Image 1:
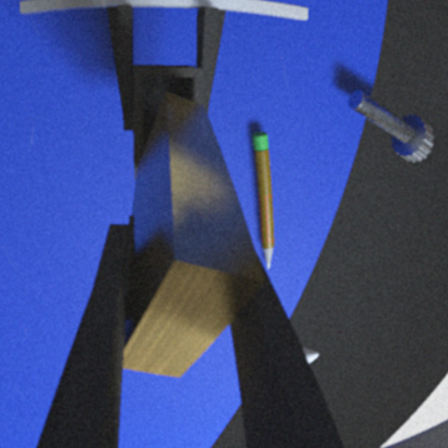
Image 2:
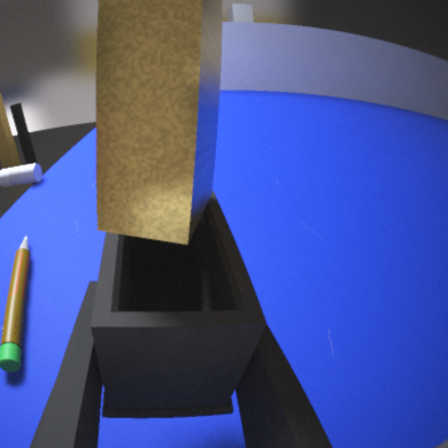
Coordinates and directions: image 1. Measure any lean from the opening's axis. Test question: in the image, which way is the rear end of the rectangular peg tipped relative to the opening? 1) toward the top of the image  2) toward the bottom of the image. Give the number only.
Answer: 2

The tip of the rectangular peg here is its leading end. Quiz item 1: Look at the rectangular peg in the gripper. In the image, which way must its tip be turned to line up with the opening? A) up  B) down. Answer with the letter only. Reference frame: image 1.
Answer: B

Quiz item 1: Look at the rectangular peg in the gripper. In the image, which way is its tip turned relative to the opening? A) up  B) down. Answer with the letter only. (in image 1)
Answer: A

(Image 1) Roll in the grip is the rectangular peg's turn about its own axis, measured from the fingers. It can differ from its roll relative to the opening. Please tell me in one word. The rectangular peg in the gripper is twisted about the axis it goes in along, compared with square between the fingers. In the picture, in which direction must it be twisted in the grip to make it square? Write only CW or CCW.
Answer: CCW

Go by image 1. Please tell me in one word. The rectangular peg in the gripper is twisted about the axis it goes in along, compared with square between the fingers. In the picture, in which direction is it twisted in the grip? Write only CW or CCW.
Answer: CW

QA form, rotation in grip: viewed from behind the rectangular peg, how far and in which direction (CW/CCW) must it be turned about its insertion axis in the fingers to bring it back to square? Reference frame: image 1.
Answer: 19° CCW

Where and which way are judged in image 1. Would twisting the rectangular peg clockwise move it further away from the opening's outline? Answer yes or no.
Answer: Yes

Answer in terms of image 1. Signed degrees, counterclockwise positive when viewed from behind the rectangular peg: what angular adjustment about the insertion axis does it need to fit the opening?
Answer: +19

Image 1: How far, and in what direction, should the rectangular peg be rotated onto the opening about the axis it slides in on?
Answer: 19 degrees counterclockwise

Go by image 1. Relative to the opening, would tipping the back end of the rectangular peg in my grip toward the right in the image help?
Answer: Yes

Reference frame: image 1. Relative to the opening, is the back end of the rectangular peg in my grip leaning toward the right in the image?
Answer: No

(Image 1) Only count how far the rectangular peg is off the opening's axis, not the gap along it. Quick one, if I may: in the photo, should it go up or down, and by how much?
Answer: Up, 4.6 mm

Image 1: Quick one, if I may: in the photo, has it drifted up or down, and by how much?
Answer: Down, 4.6 mm

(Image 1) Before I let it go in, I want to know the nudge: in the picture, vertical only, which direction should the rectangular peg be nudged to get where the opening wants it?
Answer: Up
